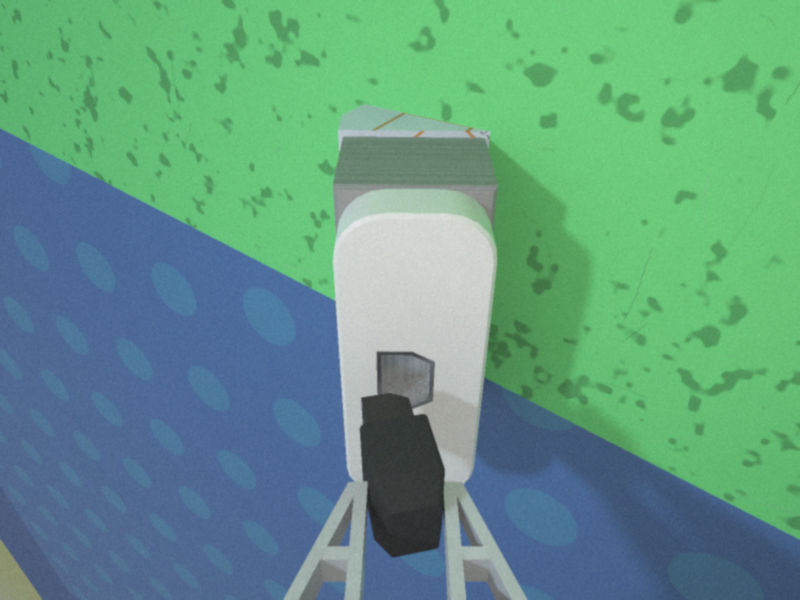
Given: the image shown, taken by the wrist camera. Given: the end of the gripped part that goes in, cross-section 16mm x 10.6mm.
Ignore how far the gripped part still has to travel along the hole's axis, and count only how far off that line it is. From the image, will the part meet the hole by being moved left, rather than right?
No

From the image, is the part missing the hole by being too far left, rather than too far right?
Yes

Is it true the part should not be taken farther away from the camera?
Yes

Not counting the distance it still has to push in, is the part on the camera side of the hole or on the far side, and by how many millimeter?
On the far side, 2.2 mm.

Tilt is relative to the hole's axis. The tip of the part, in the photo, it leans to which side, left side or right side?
left

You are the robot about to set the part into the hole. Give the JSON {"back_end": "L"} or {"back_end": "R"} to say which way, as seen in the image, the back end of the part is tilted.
{"back_end": "R"}

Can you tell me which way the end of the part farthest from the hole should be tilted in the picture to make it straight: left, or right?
Left
